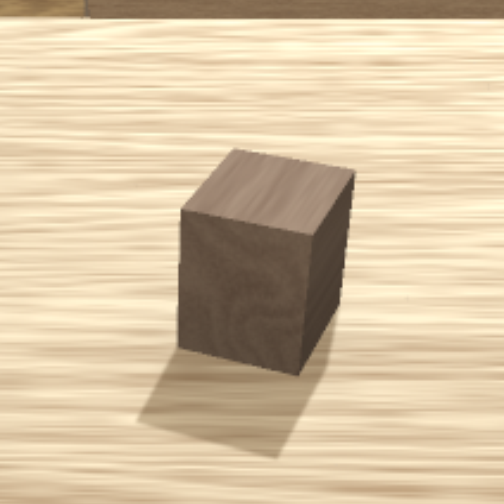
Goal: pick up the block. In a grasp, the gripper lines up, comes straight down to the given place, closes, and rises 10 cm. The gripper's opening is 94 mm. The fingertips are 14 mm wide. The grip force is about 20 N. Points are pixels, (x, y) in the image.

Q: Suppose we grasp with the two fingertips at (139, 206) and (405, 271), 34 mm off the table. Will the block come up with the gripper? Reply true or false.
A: true
